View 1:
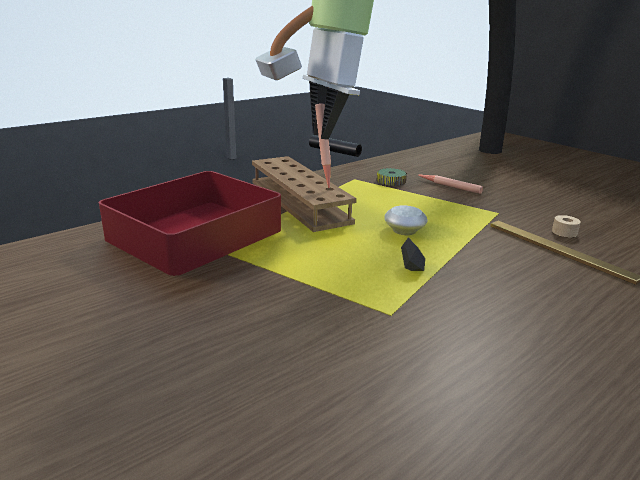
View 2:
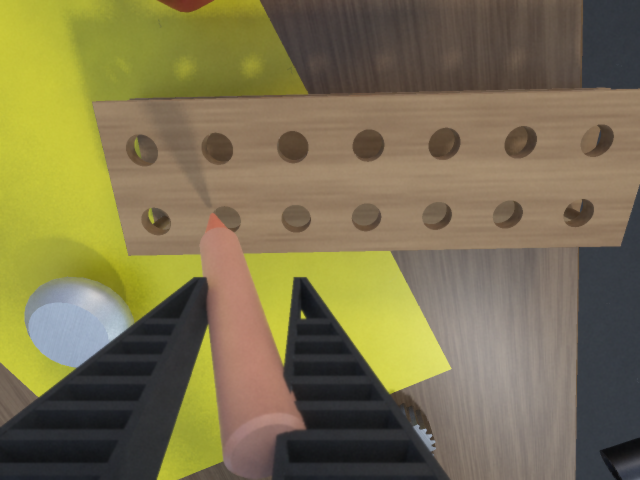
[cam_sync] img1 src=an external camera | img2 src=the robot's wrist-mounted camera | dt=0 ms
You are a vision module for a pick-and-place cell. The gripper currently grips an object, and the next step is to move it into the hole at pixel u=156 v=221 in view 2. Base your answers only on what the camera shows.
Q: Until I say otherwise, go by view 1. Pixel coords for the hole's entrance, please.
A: (340, 195)

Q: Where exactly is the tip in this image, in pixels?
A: (329, 187)

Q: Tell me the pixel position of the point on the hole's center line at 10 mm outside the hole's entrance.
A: (340, 188)

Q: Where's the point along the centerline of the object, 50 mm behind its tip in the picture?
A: (324, 150)

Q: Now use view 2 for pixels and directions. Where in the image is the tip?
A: (212, 215)

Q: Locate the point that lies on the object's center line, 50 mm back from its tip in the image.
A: (225, 270)

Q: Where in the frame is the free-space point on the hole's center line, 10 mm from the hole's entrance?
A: (145, 230)

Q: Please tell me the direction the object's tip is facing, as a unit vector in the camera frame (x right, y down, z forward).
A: [-0.32, -0.37, 0.87]

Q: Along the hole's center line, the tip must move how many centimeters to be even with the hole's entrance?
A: 0.37 cm

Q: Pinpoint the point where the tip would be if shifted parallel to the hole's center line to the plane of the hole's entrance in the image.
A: (215, 212)

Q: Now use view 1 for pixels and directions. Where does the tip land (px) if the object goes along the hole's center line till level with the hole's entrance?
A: (329, 190)

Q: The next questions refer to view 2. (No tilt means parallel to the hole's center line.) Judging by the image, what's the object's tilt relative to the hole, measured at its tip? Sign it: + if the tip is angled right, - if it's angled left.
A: -19°

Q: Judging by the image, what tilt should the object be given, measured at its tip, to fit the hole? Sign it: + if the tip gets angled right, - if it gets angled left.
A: 19°

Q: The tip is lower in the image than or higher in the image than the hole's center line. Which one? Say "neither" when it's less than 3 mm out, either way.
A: Higher

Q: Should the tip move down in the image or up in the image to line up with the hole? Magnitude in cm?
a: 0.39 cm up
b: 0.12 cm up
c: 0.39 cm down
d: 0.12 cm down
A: c

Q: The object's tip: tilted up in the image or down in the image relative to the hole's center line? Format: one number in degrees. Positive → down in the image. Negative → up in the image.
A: 0

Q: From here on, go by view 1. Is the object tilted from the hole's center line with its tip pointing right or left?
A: Right

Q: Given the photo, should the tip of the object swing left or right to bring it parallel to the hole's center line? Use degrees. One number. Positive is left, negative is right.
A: 9

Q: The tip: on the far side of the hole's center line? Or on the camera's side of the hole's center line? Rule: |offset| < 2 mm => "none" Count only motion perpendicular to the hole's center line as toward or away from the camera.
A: Far side
